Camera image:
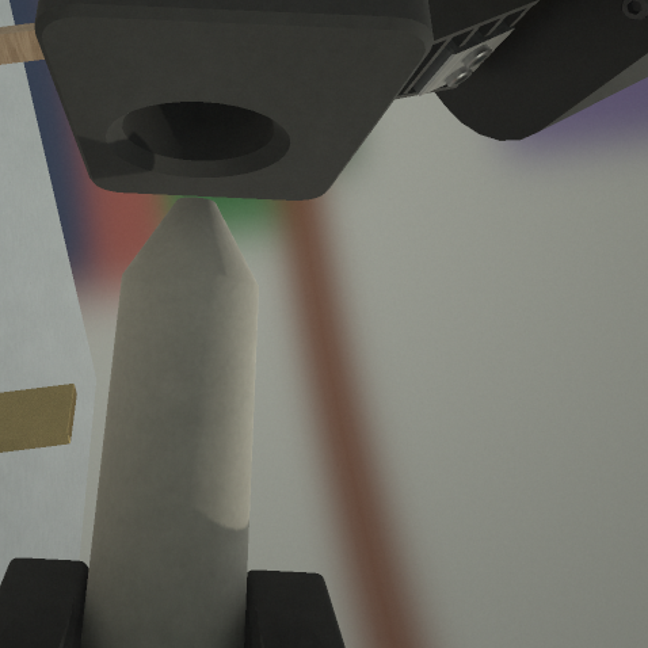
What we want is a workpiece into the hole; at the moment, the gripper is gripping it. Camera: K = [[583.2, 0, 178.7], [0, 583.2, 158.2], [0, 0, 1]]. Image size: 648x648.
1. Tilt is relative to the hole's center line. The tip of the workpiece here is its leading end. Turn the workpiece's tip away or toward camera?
away
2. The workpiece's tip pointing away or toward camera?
toward
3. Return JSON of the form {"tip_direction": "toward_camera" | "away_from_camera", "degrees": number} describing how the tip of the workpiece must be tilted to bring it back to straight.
{"tip_direction": "away_from_camera", "degrees": 4.7}
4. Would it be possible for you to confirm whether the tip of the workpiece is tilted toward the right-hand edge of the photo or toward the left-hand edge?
It is tilted toward the right-hand edge.
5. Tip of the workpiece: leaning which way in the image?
Right
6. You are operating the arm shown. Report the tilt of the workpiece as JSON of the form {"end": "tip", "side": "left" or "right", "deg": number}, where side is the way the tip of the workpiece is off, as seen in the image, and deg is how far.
{"end": "tip", "side": "right", "deg": 2.3}
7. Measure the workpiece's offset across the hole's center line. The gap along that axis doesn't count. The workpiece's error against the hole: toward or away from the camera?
Away
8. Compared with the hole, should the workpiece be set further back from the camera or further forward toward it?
Further forward
